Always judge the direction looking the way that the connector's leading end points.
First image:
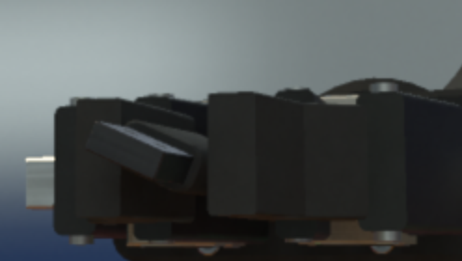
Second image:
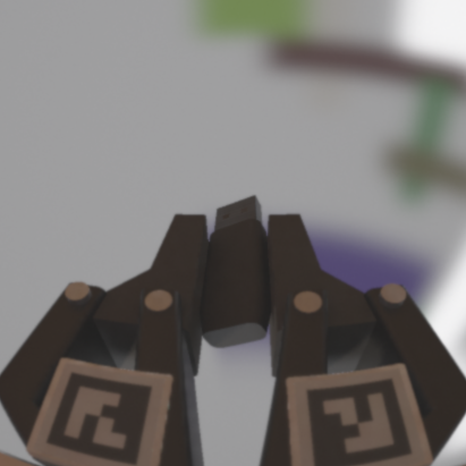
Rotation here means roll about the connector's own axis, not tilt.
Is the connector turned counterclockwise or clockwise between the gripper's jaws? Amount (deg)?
24 degrees counterclockwise
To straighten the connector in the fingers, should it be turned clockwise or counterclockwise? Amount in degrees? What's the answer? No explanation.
24 degrees clockwise
